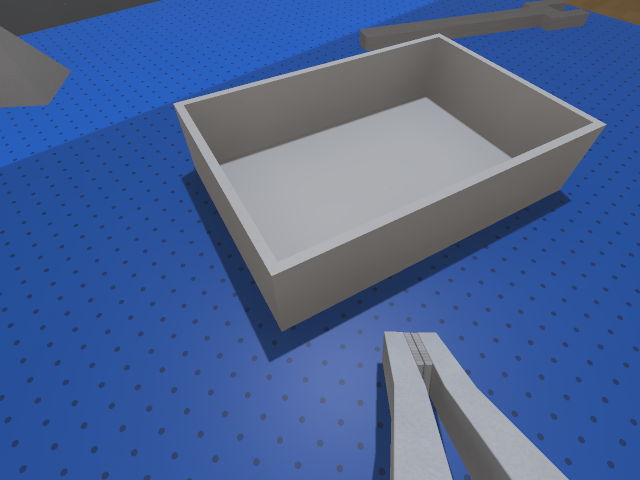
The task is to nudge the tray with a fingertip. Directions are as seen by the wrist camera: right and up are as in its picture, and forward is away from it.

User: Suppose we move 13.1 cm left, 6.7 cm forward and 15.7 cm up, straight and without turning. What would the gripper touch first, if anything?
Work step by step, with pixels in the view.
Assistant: Path of the gripper's tip: (408, 346) to (137, 22)
Height above the table: 1.2 cm to 5.8 cm
After 2.7 cm, a finger hits the tray at (337, 274).
Answer: The tray
